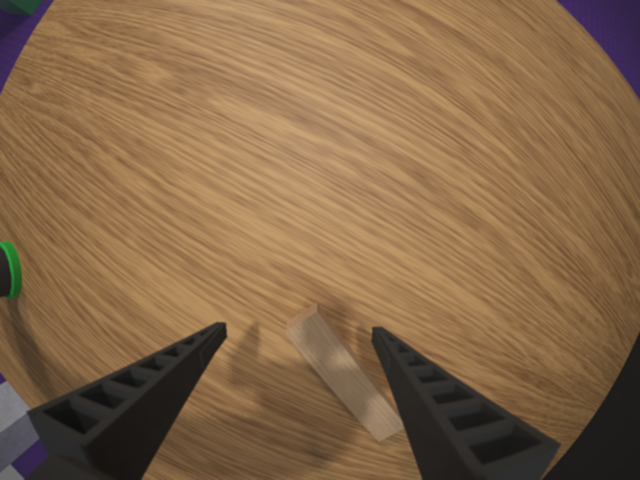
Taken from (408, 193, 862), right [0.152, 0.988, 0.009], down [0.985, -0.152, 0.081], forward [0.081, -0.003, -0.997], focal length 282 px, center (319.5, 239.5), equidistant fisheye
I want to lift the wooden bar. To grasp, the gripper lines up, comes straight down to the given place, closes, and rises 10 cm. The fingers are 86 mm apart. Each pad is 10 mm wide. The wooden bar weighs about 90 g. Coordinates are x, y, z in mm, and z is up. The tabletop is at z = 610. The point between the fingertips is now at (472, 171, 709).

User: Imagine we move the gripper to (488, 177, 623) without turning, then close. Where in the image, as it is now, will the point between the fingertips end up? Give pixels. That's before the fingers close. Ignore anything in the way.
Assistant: (313, 309)

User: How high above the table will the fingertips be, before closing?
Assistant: 13 mm

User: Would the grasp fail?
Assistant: Yes.

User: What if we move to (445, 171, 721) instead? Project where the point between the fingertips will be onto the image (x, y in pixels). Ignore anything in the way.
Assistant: (287, 295)

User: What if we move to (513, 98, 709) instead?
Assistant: (204, 395)

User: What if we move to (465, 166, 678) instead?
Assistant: (291, 307)

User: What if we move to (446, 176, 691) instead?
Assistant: (299, 281)

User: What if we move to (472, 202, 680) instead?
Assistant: (346, 310)

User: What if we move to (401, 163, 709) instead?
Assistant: (261, 213)

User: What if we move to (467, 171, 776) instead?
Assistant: (283, 391)

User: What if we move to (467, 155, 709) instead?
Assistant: (269, 329)
